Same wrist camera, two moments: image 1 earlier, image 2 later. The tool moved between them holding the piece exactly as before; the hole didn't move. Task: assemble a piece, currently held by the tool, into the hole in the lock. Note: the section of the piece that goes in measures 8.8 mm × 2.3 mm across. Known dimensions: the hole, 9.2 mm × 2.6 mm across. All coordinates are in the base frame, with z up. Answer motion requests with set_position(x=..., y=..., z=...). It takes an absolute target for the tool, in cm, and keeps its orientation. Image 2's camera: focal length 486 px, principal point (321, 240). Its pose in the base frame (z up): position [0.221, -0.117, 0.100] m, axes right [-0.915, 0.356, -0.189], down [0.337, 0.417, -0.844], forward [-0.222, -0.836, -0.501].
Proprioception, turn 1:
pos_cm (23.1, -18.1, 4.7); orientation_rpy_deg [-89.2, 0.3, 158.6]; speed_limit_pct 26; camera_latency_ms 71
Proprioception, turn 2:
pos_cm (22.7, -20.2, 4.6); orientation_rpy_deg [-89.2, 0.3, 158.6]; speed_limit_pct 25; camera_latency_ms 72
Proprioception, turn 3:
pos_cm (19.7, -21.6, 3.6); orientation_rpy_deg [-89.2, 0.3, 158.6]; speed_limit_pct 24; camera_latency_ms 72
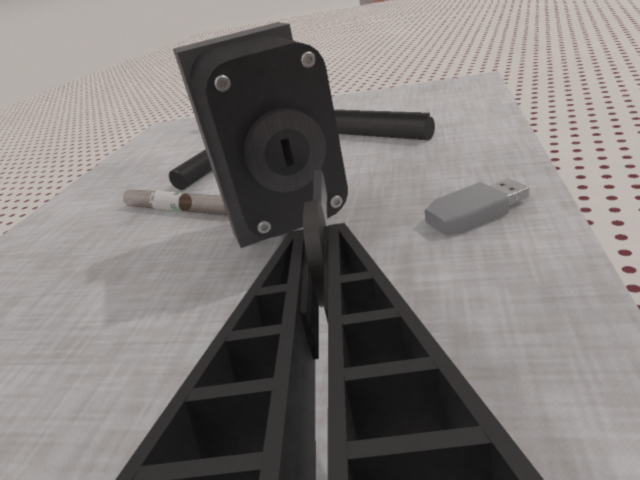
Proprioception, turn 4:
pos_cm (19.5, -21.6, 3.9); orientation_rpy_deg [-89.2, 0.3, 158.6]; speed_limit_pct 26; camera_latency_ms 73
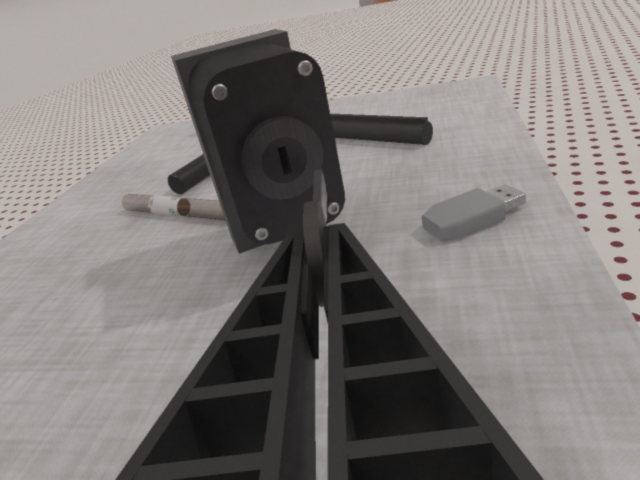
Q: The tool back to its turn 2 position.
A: set_position(x=22.7, y=-20.2, z=4.6)
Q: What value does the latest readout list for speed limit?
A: 26%
